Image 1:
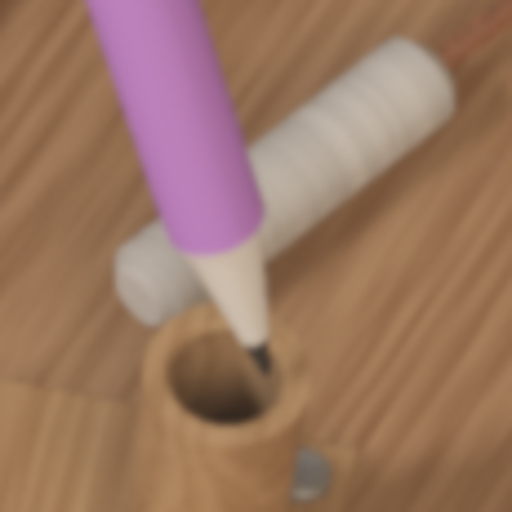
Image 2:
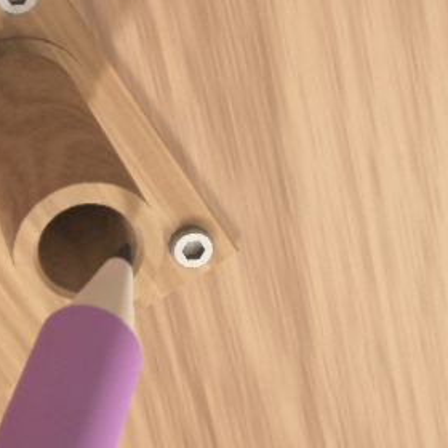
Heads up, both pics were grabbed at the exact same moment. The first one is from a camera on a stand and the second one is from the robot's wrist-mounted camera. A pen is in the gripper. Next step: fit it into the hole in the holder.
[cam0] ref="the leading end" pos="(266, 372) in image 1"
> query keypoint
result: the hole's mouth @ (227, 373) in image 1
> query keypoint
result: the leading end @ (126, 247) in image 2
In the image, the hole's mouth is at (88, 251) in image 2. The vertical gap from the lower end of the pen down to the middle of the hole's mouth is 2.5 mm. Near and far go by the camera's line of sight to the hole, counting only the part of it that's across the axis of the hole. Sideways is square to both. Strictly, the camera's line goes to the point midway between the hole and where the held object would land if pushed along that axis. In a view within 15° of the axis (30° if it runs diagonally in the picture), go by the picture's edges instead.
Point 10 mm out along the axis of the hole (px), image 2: (110, 296)
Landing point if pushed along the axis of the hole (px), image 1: (264, 385)
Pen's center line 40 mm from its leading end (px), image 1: (168, 78)
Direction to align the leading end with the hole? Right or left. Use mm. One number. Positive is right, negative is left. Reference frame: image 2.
-4.0
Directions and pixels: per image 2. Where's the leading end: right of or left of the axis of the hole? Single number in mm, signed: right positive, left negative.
4.0
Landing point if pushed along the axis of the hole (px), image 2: (120, 236)
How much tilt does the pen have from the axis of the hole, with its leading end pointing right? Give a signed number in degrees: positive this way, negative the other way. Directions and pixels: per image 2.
22
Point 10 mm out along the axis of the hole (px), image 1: (234, 322)
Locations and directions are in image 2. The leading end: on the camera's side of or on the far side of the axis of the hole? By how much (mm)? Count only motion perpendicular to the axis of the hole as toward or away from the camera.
0.0 mm
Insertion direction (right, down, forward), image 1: [0.04, 0.42, 0.90]
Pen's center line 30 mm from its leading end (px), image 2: (70, 401)
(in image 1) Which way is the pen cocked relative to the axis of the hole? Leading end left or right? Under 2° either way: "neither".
Right
